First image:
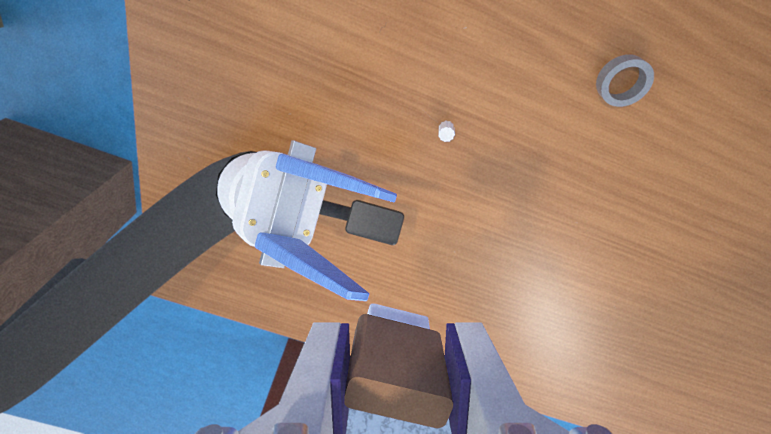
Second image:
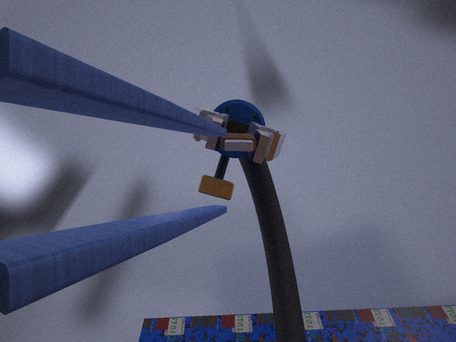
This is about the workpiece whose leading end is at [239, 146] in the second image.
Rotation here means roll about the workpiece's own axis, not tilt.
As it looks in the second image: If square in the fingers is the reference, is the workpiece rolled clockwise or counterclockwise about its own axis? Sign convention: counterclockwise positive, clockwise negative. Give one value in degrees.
+14.8
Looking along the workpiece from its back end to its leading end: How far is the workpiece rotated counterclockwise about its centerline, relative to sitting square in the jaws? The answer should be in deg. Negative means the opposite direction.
-14.8
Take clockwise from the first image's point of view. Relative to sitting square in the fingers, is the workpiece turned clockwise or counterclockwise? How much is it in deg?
Clockwise, 14.8°
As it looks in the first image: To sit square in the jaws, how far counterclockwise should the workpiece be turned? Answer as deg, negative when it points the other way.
+14.8
